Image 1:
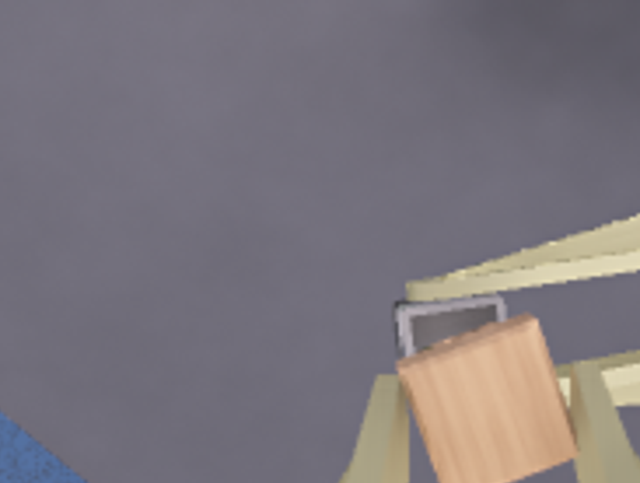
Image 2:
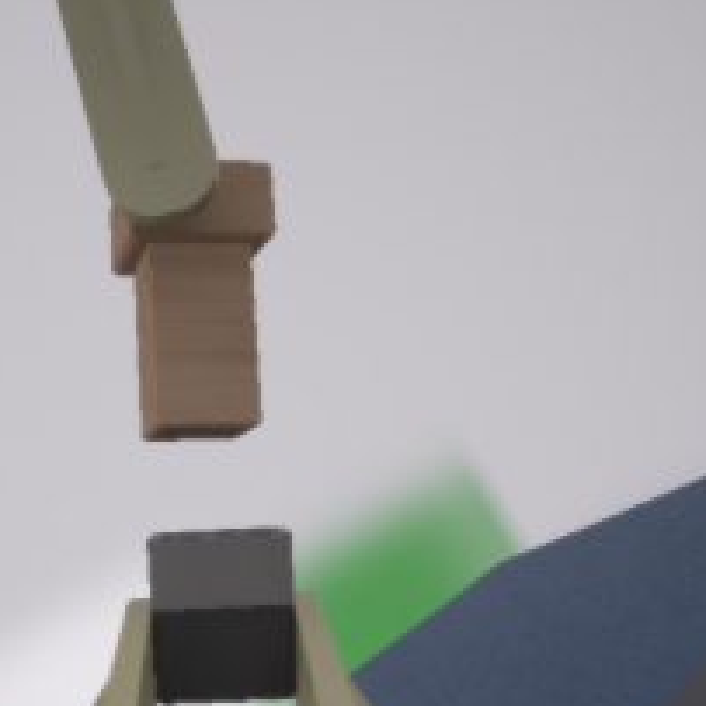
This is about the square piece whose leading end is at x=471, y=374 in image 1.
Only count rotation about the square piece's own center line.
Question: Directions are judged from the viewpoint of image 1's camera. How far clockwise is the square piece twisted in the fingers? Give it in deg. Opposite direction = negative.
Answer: -17
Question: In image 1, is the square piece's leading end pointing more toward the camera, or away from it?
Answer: Away
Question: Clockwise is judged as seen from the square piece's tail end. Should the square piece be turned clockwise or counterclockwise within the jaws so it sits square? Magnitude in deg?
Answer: Clockwise, 17°
